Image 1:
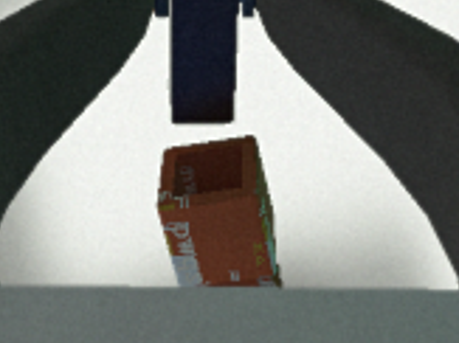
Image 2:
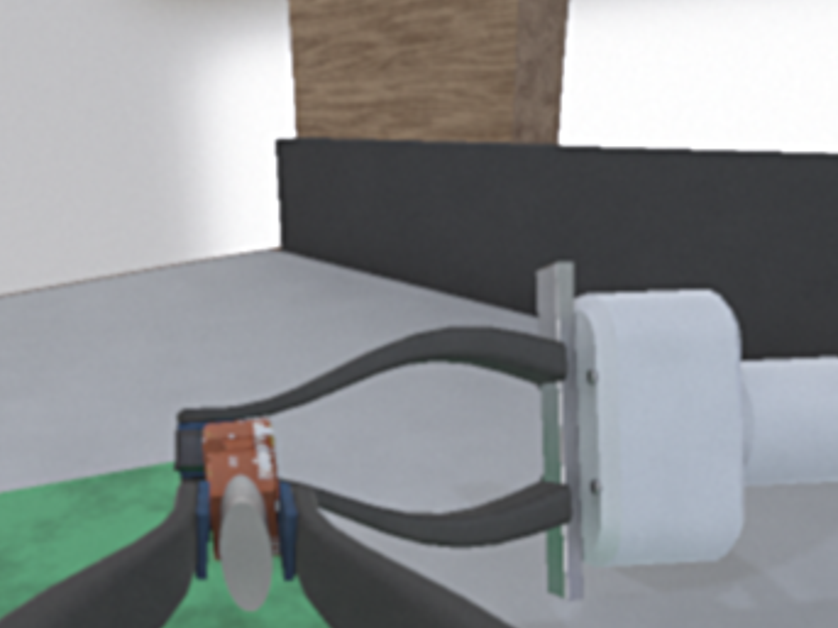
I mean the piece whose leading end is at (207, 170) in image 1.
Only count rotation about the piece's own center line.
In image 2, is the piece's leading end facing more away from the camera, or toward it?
Away

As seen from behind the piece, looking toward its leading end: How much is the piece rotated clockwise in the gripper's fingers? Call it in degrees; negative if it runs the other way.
-6.4
